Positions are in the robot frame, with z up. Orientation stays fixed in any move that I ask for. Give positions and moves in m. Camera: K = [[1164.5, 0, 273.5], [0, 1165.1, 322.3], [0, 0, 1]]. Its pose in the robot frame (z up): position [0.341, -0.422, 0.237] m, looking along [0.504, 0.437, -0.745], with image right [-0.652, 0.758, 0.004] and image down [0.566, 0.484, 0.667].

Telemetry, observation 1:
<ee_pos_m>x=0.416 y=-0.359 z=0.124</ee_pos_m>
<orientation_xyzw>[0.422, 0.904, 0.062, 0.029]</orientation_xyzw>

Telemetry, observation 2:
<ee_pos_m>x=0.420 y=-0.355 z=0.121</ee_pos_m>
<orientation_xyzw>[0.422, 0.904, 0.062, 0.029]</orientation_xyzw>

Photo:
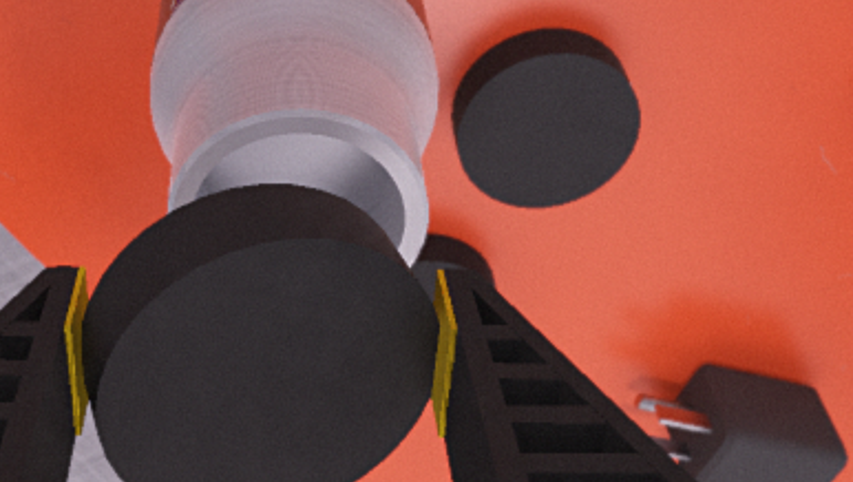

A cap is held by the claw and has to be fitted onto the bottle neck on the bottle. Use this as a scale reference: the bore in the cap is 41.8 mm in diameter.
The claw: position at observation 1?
x=0.416 y=-0.359 z=0.124
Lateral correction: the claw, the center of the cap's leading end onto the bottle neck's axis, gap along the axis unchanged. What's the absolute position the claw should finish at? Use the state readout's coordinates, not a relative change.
x=0.419 y=-0.346 z=0.121
